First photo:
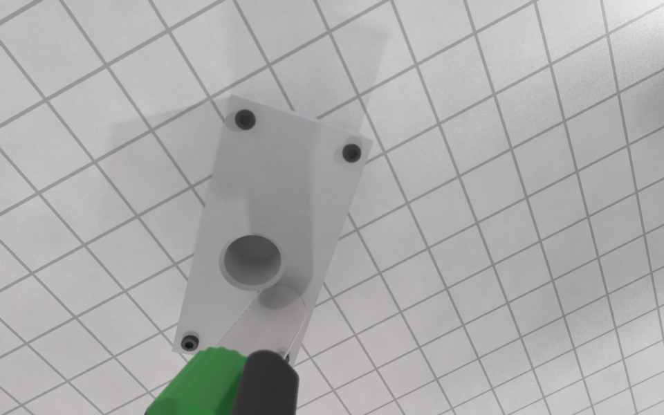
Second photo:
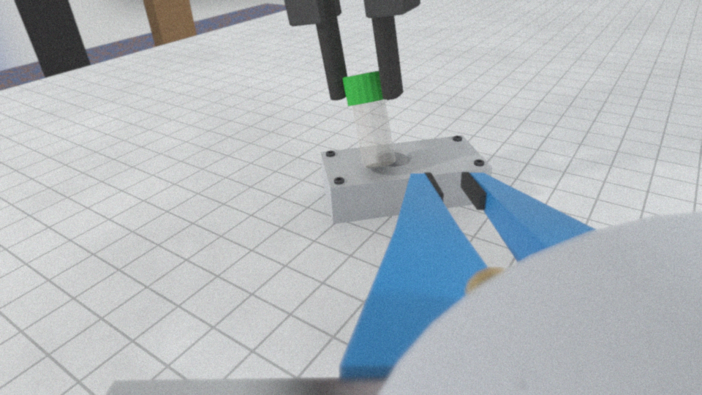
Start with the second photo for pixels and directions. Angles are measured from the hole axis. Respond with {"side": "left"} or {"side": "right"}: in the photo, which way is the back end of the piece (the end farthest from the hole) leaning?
{"side": "left"}

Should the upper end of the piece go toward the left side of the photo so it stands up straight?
No

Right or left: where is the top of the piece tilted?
left

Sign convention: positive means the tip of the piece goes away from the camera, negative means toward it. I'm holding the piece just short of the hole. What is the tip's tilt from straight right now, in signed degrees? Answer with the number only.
-18

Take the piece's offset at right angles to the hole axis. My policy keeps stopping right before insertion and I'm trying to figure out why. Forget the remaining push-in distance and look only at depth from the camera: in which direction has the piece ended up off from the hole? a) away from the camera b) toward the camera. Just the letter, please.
b

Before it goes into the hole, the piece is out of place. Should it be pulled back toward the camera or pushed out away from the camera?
Pushed out

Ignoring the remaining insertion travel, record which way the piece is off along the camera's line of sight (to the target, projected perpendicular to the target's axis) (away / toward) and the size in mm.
Toward, 15.7 mm

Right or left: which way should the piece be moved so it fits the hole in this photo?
right

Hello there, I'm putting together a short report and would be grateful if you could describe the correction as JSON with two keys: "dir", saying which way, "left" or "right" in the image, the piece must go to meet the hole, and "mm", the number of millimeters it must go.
{"dir": "right", "mm": 7.9}

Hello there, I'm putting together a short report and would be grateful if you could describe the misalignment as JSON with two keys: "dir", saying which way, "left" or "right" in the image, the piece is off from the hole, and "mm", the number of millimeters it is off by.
{"dir": "left", "mm": 7.9}
